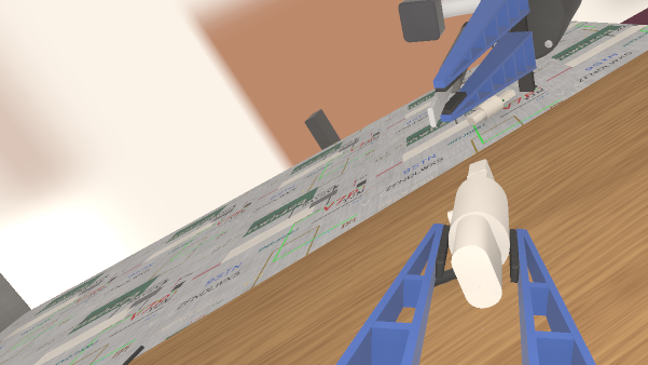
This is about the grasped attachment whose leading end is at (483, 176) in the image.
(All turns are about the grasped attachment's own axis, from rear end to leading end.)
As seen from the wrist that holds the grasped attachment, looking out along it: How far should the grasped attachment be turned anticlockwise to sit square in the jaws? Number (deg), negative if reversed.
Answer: -24
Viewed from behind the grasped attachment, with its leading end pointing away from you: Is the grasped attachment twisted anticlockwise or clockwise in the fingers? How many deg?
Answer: Anticlockwise, 24 deg
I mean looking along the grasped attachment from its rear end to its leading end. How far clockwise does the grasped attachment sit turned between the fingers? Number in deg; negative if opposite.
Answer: -24
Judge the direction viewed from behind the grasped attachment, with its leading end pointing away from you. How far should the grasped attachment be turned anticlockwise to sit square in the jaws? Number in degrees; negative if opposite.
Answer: -24
